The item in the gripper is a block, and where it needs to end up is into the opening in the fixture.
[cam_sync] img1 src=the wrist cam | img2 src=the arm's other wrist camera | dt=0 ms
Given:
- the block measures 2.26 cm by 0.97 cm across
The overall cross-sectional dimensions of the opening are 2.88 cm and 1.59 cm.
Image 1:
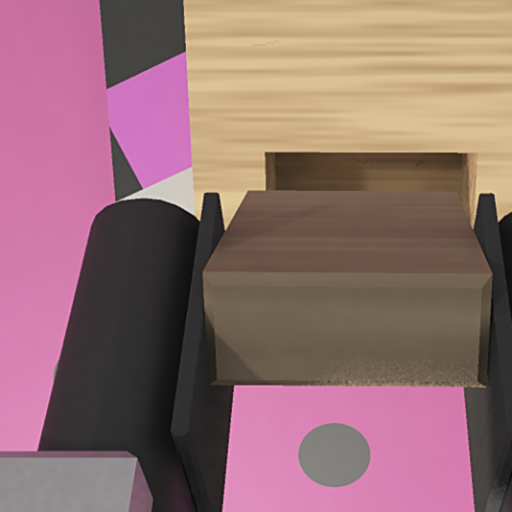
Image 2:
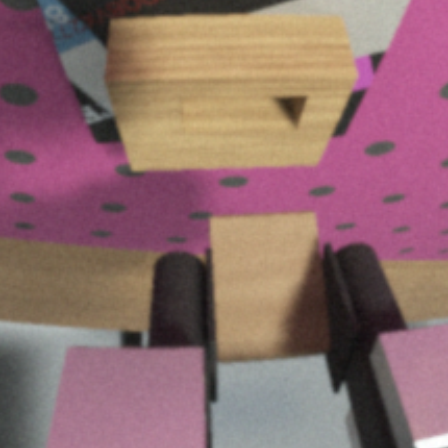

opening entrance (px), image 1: (370, 209)
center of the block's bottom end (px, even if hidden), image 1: (352, 231)
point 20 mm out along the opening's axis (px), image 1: (374, 250)
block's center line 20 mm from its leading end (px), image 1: (349, 290)
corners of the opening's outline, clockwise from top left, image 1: (264, 152), (477, 152), (472, 264), (267, 264)
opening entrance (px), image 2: (242, 115)
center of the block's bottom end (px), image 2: (260, 219)
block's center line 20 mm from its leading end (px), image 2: (268, 308)
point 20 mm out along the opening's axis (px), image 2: (248, 194)
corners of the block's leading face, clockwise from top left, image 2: (213, 215), (309, 210), (302, 222), (213, 227)
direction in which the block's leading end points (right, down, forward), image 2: [-0.04, -0.90, 0.44]
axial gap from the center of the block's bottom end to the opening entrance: 25 mm
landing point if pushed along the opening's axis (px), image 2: (252, 122)
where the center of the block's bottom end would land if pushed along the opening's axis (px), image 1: (351, 184)
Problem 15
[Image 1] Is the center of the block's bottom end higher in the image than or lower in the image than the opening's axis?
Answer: higher
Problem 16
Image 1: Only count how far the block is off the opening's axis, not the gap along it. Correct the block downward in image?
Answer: Yes
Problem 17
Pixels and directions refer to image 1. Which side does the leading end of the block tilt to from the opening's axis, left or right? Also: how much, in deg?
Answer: right, 1°
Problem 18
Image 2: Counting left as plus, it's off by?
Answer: -2 mm
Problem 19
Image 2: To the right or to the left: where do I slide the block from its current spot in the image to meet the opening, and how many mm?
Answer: To the left, 2 mm
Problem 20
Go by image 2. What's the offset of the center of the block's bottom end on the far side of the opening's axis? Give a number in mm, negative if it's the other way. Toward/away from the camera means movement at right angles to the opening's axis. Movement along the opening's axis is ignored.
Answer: +4
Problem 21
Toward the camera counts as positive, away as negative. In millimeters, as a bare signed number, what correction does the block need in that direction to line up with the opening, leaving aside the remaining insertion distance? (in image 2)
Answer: 4
